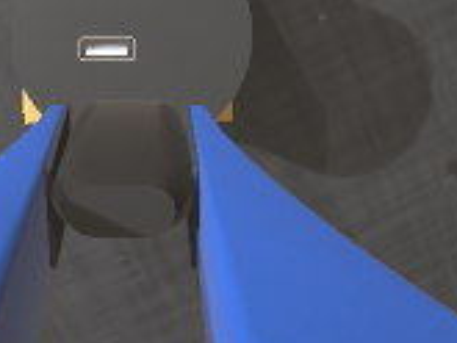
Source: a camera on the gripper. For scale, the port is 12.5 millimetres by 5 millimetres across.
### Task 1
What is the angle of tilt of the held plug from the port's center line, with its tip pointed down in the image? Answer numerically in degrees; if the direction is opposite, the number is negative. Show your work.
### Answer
Tip at (129, 112)
50 mm back along its center line: (121, 203)
If it were straight, that would be at (141, 206)
The difference has a component of 3.4 px up in the image
At about 7.23 px/mm, that's 3.4 / 7.23 = 0.5 mm
Its rear end leans asin(0.5 / 50) = 1° that way, so its tip points down in the image
=> 1

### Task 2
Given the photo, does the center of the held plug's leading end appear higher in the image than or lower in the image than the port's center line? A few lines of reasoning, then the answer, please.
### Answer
Tip at (129, 112), port at (106, 49)
Gap along the axis ≈ 44.7 mm
Pushed straight in, it lands at (123, 67)
Its miss has a component of 18.6 px down in the image
Scale that way ≈ 4.12 px/mm
Offset = 18.6 / 4.12 = 4.5 mm
=> lower

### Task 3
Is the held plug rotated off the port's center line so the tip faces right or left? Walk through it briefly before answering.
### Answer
Tip at (129, 112)
50 mm back along its center line: (121, 203)
If it were straight, that would be at (141, 206)
The difference has a component of 20.2 px left
At about 7.77 px/mm, that's 20.2 / 7.77 = 2.6 mm
Its rear end leans asin(2.6 / 50) = 3° that way, so its tip points right
=> right
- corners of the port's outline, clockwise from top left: (80, 39), (133, 38), (133, 59), (81, 59)
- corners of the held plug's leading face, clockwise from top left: (97, 101), (161, 101), (161, 124), (97, 124)
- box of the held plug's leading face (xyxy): [97, 101, 161, 124]
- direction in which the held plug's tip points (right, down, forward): [-0.02, -0.15, 0.99]
